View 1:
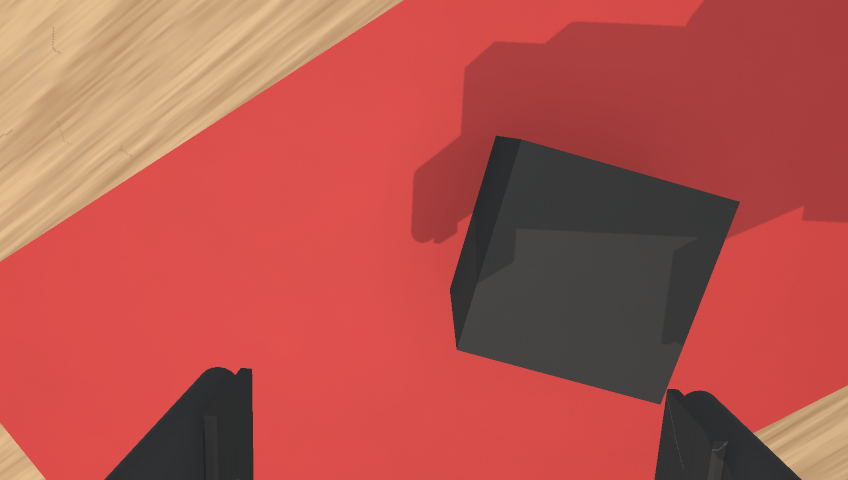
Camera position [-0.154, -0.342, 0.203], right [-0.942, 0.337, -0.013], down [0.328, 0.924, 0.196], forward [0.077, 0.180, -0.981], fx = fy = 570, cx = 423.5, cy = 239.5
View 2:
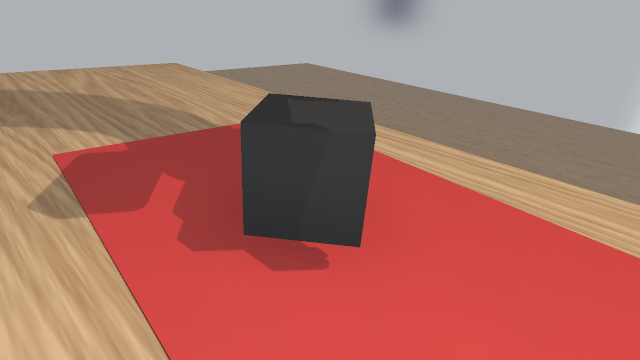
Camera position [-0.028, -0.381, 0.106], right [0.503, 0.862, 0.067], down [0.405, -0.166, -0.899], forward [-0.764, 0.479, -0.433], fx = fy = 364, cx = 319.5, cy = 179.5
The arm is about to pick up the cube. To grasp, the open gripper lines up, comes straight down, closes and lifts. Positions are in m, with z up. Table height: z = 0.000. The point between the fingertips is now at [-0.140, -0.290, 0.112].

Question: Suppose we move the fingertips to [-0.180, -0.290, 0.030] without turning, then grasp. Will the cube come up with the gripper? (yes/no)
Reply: yes
